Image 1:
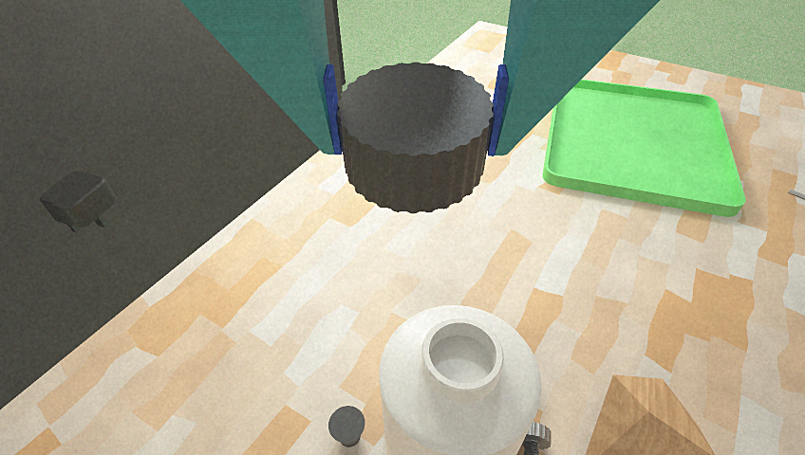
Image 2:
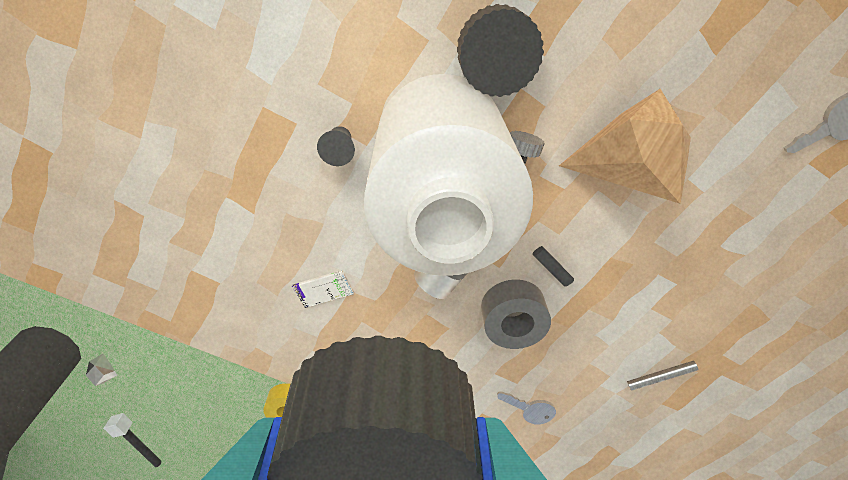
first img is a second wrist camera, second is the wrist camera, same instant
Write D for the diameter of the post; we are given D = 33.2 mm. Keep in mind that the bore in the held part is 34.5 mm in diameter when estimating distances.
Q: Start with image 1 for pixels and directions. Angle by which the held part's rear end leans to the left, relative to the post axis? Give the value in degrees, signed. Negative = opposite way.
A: -1
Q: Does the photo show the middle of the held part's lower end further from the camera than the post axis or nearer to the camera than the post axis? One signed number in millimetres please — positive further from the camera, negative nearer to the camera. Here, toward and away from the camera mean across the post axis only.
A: 7.5
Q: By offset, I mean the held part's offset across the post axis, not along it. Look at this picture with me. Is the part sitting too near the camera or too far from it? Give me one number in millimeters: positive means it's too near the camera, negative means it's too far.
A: -7.5 mm
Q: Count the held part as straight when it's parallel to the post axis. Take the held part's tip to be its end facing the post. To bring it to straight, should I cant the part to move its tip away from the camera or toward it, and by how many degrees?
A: Tip toward the camera, 4°
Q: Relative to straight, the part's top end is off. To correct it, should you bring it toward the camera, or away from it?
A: away
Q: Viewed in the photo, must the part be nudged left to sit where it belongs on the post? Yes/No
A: No
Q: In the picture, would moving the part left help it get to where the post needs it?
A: No
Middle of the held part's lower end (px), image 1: (414, 162)
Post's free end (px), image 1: (462, 351)
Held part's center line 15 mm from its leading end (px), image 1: (414, 118)
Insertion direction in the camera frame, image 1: [0.02, 0.69, 0.72]
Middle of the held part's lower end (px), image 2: (381, 399)
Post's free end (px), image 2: (450, 229)
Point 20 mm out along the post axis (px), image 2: (454, 258)
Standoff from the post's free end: 88.8 mm
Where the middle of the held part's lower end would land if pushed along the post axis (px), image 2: (396, 206)
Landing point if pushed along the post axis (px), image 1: (412, 329)
